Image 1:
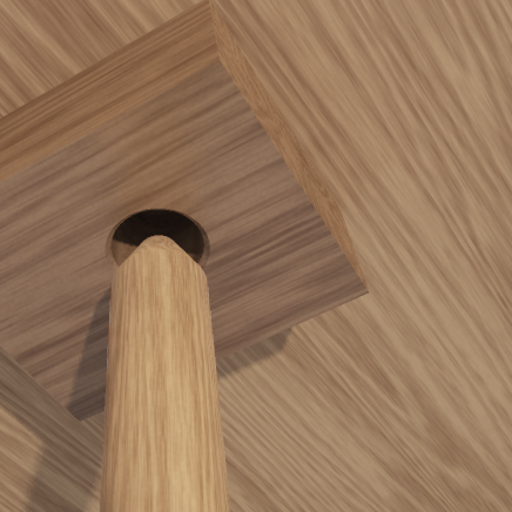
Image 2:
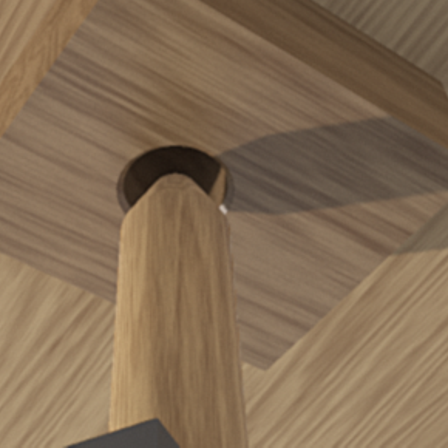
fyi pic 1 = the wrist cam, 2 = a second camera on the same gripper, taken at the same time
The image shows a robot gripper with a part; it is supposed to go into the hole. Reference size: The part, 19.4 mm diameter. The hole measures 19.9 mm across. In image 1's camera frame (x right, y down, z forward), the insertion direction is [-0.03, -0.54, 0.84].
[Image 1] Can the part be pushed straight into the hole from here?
Yes. It's lined up and straight, so slide it straight in.
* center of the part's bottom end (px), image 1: x=158, y=250
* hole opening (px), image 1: x=157, y=250
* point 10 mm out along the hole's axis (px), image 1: x=158, y=282
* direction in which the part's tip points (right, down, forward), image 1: [-0.03, -0.54, 0.84]
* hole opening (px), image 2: x=175, y=191
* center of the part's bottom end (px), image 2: x=174, y=191
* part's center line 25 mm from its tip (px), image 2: x=176, y=289
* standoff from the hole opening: 0 mm
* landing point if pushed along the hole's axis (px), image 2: x=174, y=190
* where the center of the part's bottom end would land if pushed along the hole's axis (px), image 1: x=158, y=250
